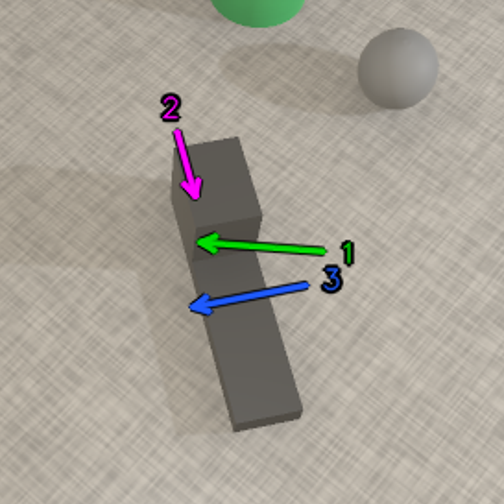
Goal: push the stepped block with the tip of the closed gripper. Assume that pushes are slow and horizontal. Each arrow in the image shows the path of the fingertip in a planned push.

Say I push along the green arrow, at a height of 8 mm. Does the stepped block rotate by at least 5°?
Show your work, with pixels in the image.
The push goes from (323, 251) to (200, 242).
In the image, it goes mostly left.
The center of mass is at (224, 251). Projected to the push's height, it's at (223, 259).
The push's line passes above the center of mass.
Pushing left, above the center of mass, turns it counterclockwise.
Answer: Yes.
